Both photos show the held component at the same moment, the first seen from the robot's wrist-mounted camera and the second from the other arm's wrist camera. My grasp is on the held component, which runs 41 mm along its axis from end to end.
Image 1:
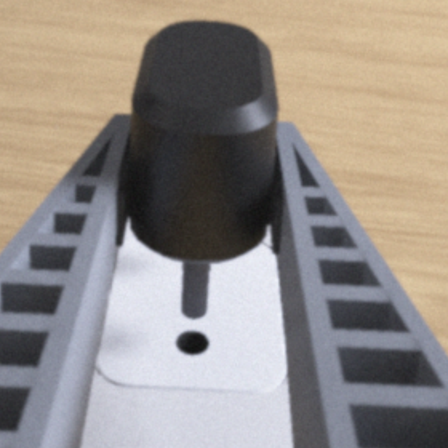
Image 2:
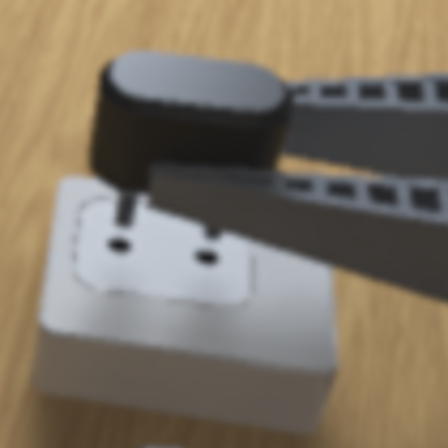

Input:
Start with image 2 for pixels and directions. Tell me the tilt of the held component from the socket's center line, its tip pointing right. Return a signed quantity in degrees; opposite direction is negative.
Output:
0
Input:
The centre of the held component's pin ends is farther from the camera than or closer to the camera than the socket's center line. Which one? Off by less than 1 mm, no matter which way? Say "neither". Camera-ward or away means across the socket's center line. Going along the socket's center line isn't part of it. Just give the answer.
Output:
neither
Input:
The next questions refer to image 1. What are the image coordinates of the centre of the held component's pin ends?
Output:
(195, 273)
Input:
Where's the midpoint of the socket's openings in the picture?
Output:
(194, 302)
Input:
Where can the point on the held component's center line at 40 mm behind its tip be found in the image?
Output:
(207, 62)
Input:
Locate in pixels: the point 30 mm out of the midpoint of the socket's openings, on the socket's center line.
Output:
(202, 152)
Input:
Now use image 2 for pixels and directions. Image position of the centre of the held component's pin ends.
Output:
(167, 230)
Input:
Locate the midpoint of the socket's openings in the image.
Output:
(163, 251)
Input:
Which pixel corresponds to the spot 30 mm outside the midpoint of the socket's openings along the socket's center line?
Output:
(184, 144)
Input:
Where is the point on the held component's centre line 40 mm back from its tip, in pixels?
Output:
(196, 82)
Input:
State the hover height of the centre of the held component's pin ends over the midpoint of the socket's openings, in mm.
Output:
6.2 mm
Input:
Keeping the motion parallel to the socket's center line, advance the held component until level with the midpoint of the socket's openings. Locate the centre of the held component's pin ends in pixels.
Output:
(163, 251)
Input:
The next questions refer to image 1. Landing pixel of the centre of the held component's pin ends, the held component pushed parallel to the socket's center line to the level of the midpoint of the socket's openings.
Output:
(194, 302)
